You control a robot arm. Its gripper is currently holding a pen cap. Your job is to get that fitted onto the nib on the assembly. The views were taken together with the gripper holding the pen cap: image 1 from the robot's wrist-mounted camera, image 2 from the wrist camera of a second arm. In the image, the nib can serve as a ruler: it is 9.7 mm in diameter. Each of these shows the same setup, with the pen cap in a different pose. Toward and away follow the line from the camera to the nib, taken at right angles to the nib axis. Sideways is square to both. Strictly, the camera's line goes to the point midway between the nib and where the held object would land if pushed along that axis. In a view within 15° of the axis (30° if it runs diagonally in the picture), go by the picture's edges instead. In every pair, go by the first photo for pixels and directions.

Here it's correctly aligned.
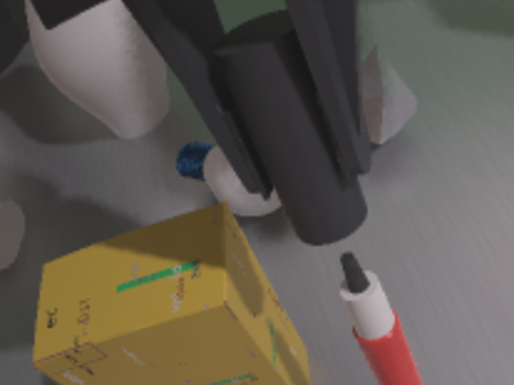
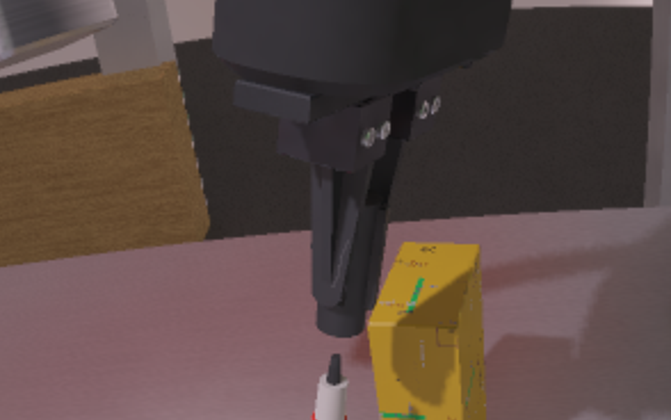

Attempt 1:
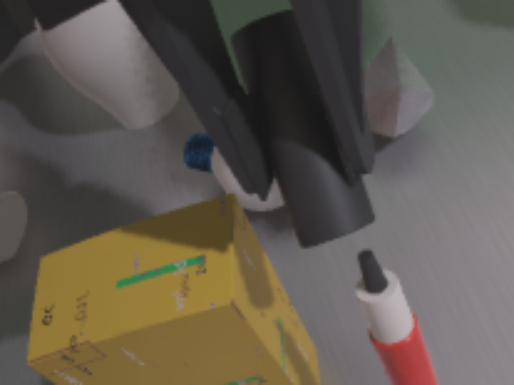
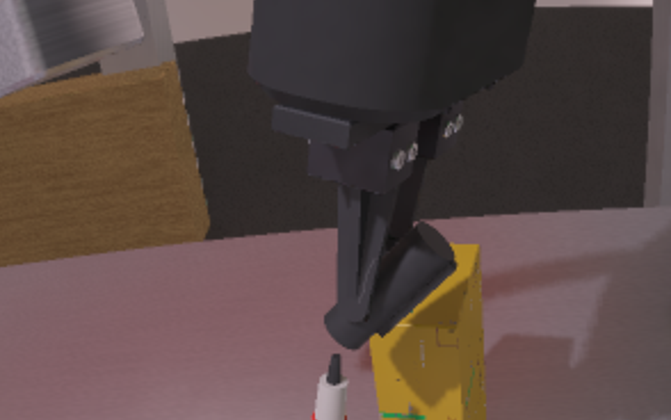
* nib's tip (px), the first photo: (365, 254)
